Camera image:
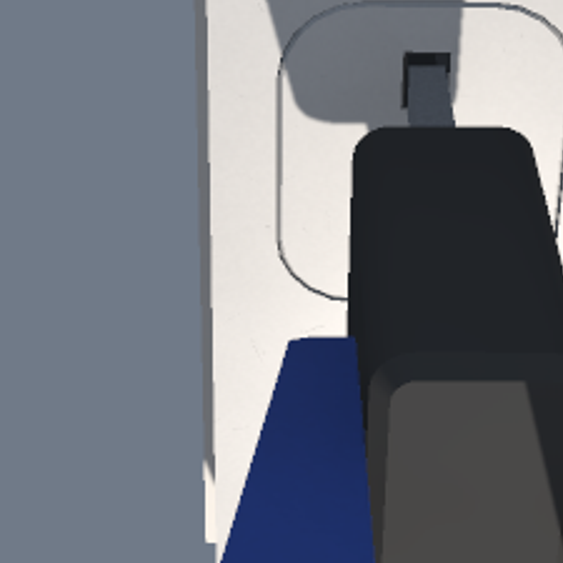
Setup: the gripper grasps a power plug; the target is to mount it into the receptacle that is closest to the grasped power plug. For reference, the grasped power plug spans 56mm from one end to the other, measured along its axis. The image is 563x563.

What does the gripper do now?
It's lined up and straight, so push it straight in.
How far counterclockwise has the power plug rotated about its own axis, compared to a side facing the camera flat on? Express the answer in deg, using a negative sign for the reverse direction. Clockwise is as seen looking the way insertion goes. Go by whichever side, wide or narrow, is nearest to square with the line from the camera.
-9
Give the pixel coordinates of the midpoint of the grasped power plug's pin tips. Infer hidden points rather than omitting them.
(420, 167)
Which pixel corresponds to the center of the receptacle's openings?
(421, 160)
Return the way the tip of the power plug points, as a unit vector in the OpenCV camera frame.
[0.00, -0.47, 0.89]
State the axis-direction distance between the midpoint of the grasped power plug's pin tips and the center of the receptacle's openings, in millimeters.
1 mm
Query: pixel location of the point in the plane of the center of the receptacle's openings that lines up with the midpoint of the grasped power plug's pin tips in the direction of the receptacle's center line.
(419, 160)
